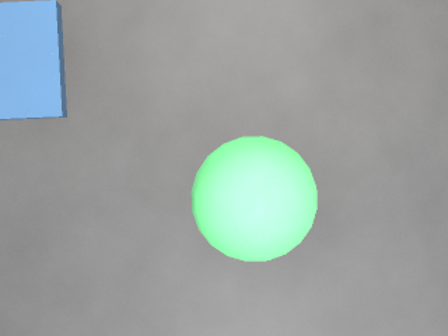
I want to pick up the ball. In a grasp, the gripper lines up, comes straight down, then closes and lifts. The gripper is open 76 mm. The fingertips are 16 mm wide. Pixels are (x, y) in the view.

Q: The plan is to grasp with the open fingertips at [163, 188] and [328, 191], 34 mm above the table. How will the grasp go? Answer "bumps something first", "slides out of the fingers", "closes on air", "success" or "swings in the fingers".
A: success
